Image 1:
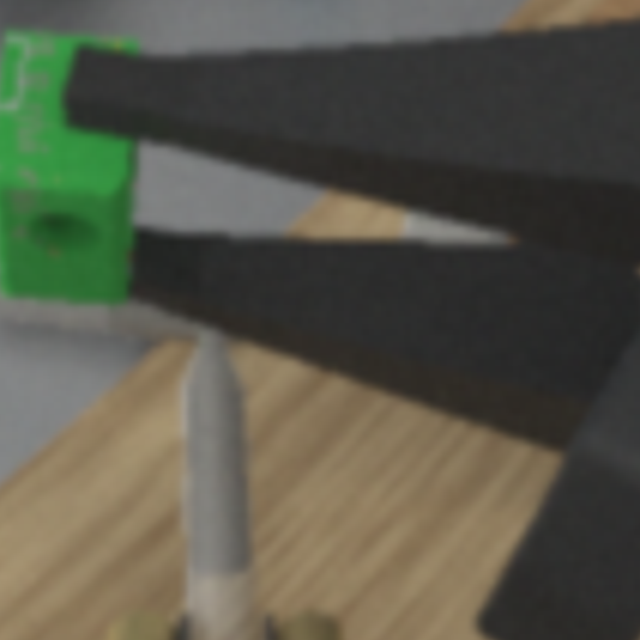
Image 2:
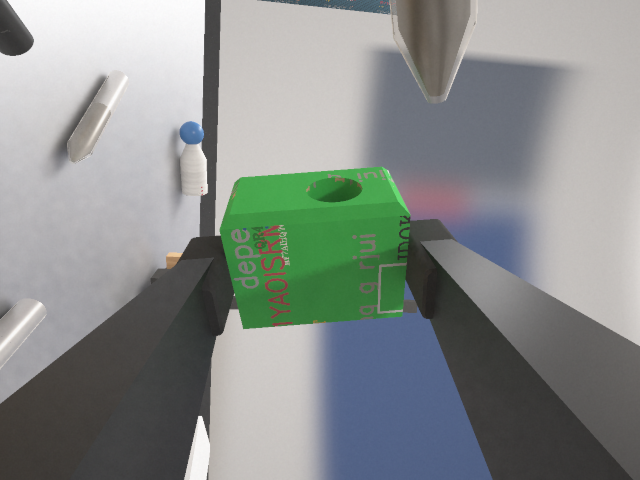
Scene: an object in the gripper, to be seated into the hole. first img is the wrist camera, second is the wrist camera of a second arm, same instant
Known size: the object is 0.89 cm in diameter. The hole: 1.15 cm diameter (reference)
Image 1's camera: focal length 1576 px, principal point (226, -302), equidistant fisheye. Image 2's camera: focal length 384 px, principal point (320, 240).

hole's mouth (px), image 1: (63, 234)
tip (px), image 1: (211, 331)
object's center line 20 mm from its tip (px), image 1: (217, 469)
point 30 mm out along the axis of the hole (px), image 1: (42, 406)
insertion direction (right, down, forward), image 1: [0.04, -0.60, 0.80]
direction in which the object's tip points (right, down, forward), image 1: [-0.04, -0.73, 0.68]
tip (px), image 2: (436, 99)
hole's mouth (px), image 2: (334, 189)
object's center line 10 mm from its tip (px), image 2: (432, 8)
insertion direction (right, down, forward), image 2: [0.06, 0.83, 0.55]
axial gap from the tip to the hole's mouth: 22.4 mm
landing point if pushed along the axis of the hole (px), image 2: (421, 248)
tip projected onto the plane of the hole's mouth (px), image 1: (218, 200)
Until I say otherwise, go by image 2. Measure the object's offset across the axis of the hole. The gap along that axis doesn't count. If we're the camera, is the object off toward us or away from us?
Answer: toward us
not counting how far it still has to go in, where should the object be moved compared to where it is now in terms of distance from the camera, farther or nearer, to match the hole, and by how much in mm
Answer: farther, 20.9 mm
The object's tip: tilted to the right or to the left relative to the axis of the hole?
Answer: right
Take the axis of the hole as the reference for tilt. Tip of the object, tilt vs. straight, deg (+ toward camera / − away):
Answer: -6.5°
